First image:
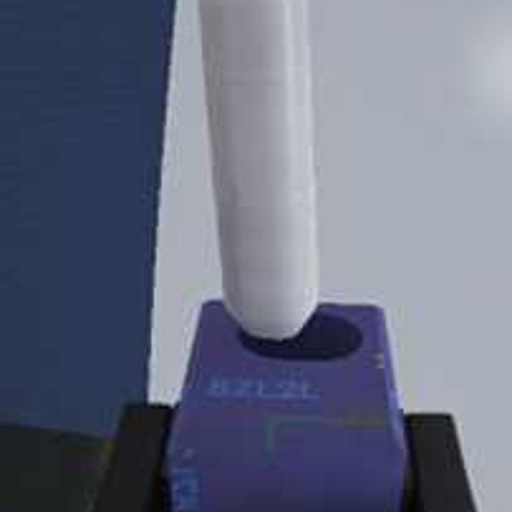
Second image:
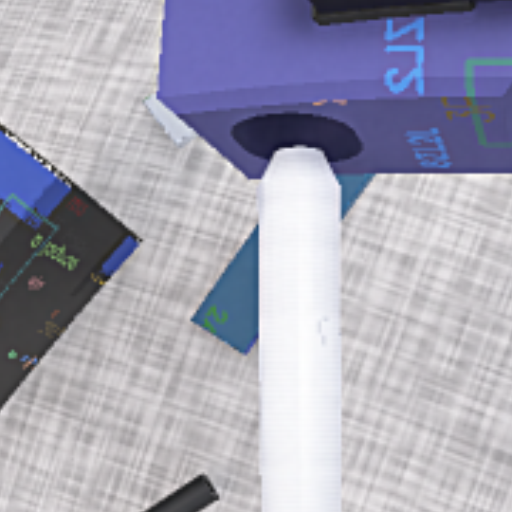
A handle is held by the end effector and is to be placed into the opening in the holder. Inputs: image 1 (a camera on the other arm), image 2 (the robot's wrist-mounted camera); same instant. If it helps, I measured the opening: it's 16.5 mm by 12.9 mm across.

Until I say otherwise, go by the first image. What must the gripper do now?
Tilt the handle's back end 4° right, pivoting on its leading end. Turn it 14° counterclockwise, as seen from its back end. Shift the handle 4 mm right. Then slide it straight in.
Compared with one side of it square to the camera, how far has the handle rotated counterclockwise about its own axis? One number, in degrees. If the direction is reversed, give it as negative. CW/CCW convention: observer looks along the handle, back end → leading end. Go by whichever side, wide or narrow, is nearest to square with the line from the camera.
-18
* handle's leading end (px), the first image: (272, 327)
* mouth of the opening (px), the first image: (300, 335)
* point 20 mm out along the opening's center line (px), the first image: (306, 191)
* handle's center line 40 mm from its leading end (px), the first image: (253, 22)
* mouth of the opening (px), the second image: (298, 140)
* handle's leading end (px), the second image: (298, 155)
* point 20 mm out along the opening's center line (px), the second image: (291, 320)
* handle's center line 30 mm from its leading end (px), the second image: (300, 422)
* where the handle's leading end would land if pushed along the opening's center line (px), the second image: (299, 151)
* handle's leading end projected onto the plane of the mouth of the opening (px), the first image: (272, 330)
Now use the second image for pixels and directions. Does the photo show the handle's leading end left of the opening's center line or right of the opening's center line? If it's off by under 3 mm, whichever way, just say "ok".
ok
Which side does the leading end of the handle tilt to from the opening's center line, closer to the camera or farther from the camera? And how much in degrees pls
closer, 4°
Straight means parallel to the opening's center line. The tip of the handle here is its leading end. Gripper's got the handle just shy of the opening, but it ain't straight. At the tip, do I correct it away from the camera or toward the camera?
Away
